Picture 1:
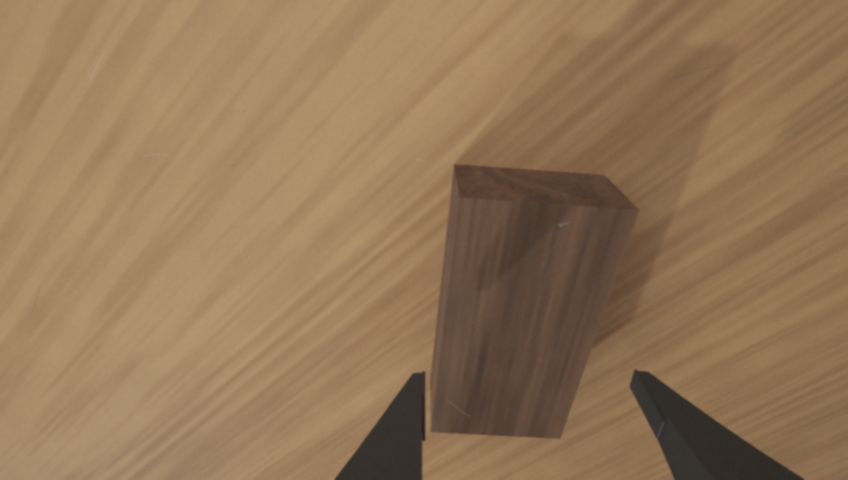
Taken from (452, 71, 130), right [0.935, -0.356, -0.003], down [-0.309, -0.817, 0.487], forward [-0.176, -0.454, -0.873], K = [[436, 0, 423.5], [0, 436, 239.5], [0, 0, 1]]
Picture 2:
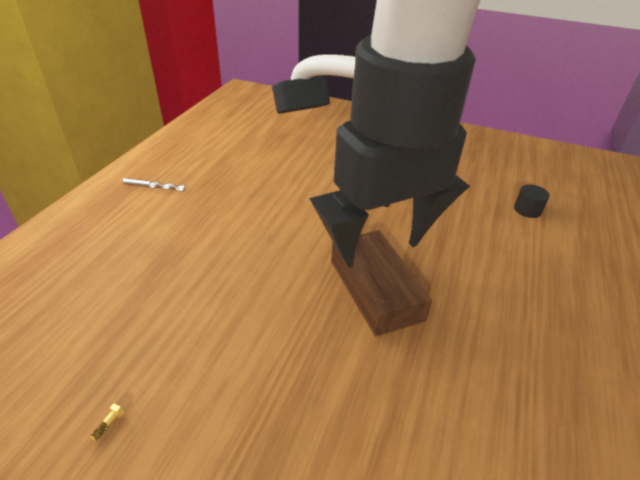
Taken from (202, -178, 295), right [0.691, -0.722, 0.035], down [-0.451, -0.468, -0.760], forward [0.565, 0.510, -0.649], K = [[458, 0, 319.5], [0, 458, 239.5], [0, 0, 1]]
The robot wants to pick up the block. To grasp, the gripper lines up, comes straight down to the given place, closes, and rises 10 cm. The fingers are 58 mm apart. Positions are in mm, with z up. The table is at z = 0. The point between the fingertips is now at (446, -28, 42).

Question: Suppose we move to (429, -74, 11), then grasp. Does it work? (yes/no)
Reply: no

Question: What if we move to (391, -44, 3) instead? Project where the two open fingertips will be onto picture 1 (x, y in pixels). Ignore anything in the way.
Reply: (312, 367) and (457, 366)

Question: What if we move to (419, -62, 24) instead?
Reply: (390, 424) and (550, 423)
